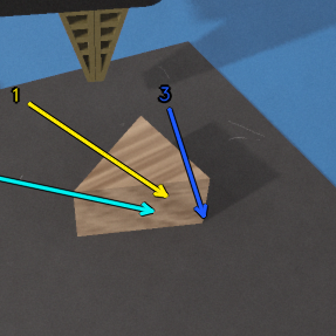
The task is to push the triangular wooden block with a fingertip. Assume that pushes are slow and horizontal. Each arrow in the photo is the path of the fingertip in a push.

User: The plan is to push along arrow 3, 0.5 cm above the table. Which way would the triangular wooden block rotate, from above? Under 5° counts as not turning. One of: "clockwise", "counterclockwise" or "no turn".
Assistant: clockwise
